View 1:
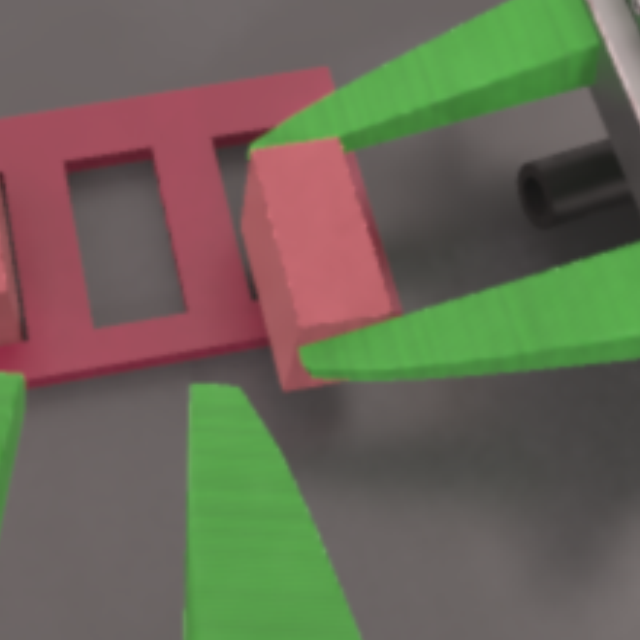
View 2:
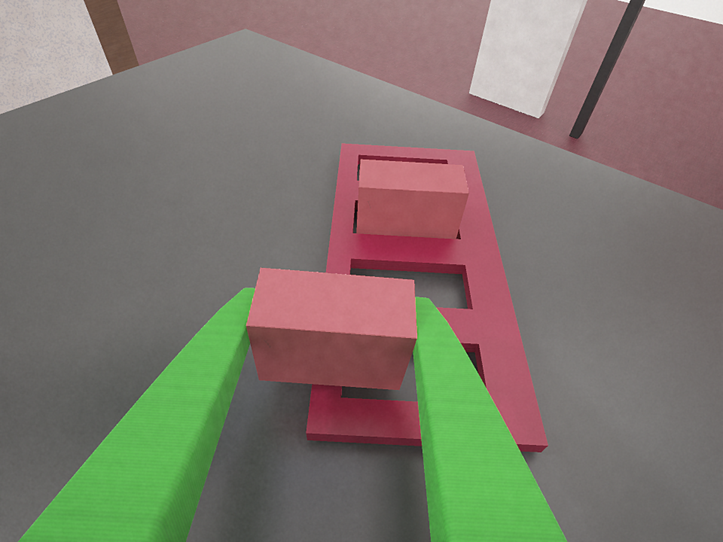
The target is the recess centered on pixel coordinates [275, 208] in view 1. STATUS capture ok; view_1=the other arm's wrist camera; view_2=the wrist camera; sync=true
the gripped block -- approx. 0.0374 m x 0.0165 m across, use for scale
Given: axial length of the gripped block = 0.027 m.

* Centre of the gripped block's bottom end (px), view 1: (301, 299)
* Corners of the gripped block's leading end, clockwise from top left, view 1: (240, 227), (318, 215), (366, 377), (283, 391)
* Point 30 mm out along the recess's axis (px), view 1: (288, 126)
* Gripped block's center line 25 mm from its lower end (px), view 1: (318, 233)
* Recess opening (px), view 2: (413, 369)
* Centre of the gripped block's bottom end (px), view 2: (332, 357)
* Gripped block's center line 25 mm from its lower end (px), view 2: (334, 306)
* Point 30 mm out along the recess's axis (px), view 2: (430, 305)
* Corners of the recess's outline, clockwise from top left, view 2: (345, 336), (478, 343), (489, 405), (340, 397)
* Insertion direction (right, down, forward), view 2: [-0.04, 0.66, 0.75]
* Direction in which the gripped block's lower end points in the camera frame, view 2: [-0.08, 0.64, 0.77]
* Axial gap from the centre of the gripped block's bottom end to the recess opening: 3.5 mm
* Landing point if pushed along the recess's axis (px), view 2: (332, 363)
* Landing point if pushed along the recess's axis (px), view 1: (300, 307)
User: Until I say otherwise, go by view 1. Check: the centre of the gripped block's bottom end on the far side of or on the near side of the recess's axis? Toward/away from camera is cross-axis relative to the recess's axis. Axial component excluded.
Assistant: Near side
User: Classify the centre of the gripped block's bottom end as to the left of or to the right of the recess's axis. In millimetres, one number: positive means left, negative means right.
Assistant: -8.6
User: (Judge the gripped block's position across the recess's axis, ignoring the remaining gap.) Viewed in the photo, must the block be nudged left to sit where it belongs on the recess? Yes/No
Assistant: Yes
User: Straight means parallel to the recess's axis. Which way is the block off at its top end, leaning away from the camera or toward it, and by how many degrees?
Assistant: Away from the camera, 2.7°
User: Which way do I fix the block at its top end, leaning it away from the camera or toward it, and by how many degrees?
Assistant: Toward the camera, 2.7°
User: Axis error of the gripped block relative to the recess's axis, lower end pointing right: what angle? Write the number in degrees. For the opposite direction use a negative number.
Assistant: -0.8
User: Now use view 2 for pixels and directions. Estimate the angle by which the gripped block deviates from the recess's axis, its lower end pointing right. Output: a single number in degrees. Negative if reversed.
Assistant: -2.4
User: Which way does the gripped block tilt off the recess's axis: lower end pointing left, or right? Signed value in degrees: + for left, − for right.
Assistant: 2.4
